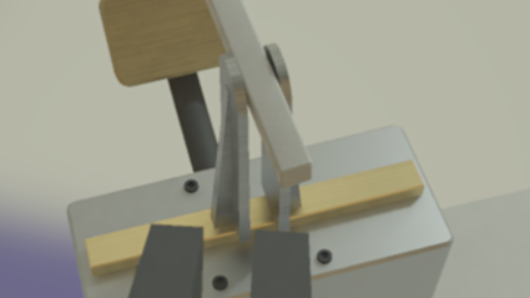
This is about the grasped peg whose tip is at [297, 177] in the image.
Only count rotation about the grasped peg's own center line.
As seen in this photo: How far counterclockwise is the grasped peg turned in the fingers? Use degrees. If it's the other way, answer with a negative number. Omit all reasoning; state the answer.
4
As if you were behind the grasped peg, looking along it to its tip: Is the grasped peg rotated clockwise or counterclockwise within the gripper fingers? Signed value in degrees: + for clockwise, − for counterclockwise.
4
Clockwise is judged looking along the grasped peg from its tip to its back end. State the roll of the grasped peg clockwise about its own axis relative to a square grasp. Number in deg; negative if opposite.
-4
